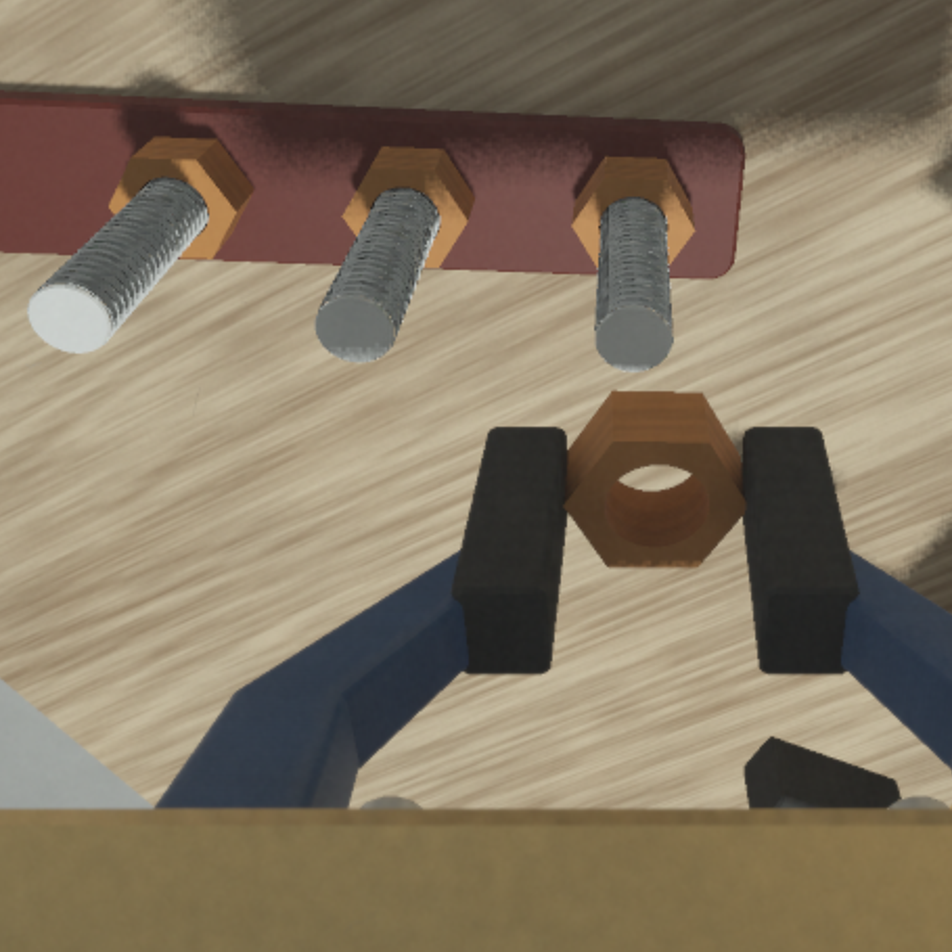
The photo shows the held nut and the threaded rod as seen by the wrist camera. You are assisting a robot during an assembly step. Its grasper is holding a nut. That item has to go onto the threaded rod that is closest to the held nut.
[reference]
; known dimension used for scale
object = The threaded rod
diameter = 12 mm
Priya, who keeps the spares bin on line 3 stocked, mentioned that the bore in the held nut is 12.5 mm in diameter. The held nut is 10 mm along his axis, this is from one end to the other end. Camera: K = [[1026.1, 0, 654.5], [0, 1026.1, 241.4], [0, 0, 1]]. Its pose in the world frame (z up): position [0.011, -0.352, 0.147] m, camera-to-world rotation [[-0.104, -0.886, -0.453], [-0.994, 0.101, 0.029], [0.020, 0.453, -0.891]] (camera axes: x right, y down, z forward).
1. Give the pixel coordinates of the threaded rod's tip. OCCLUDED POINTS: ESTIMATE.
(633, 340)

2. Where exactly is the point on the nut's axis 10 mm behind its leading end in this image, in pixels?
(656, 505)

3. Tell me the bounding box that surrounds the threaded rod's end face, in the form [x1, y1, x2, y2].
[594, 307, 672, 373]

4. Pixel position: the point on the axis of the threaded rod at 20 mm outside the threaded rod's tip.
(634, 424)

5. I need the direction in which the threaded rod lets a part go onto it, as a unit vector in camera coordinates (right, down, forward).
[-0.02, -0.45, 0.89]

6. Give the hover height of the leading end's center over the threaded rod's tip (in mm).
24

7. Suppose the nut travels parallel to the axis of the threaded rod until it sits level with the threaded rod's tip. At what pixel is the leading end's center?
(650, 351)

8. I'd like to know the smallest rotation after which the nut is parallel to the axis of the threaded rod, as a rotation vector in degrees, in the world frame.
[-2, 0, 0]

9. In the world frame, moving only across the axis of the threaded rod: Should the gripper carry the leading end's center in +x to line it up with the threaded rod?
yes

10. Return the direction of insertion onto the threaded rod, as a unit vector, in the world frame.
[0.00, 0.00, -1.00]

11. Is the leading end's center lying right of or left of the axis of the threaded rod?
right

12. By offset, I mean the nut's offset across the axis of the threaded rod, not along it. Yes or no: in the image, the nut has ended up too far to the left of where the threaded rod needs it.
No

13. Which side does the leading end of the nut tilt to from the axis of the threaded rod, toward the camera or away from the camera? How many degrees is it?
0 degrees

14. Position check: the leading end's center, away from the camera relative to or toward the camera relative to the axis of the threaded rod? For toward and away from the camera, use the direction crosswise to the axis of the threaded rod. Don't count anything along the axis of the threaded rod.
away

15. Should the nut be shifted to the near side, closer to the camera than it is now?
Yes

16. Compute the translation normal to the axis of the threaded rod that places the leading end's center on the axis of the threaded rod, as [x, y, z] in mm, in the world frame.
[2.1, 2.2, 0.0]
